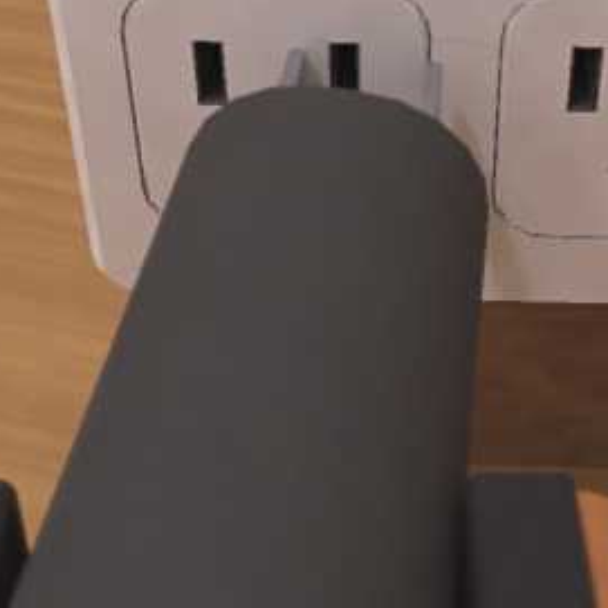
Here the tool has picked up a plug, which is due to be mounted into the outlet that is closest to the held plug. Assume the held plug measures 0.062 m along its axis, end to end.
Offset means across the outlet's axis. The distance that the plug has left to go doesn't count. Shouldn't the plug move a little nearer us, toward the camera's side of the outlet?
No
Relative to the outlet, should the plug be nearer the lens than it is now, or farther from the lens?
Farther
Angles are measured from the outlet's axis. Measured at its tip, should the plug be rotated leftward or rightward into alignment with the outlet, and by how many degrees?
Leftward, 6°
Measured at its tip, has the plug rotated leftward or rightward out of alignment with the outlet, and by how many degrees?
Rightward, 6°
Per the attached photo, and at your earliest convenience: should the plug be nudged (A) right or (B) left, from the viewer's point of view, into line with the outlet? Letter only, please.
B
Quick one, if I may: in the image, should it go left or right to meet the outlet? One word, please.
left
